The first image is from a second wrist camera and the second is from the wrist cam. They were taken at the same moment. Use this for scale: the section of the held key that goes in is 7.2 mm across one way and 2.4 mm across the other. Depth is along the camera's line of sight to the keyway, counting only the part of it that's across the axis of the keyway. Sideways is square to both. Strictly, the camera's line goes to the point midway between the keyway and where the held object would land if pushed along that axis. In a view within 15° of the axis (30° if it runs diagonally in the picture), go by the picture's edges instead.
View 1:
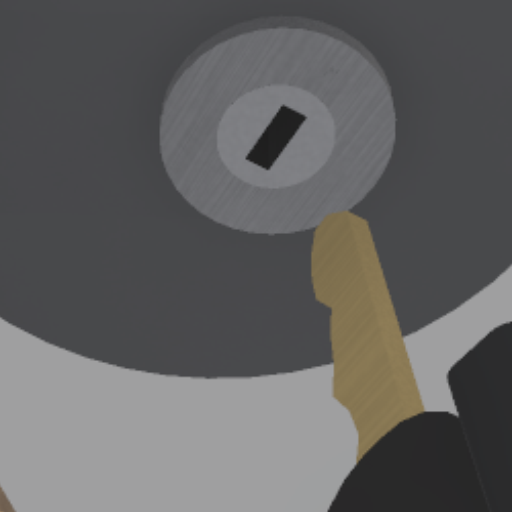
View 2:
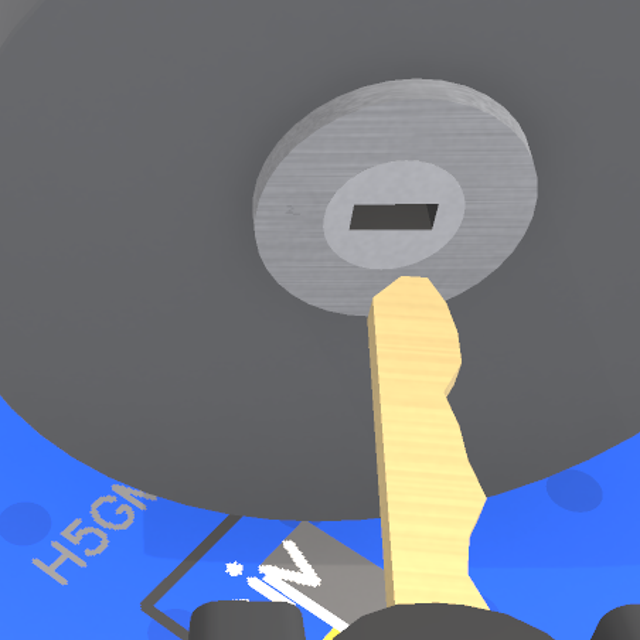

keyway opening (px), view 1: (275, 138)
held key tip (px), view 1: (331, 227)
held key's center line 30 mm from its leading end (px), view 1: (380, 422)
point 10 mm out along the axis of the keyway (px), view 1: (276, 185)
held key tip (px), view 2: (411, 287)
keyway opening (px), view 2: (393, 217)
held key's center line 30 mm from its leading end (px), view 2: (440, 573)
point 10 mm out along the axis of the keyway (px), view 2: (407, 290)
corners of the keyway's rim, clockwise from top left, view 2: (353, 204), (438, 203), (431, 229), (348, 230)
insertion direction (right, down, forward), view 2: [0.03, -0.80, 0.60]
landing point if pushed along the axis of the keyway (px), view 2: (388, 170)
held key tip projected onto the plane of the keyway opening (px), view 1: (323, 149)

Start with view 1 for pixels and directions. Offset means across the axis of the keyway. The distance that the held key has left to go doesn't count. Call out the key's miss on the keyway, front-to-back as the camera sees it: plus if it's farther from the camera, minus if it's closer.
+2.1 mm

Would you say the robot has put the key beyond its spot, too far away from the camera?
Yes

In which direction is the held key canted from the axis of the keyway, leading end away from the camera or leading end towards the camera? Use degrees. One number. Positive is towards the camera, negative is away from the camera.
-2

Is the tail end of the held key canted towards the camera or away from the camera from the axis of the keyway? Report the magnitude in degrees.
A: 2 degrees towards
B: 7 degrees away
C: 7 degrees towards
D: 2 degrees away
A

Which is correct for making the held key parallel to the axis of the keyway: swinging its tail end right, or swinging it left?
left

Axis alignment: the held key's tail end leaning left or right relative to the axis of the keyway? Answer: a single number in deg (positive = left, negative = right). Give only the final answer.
-5
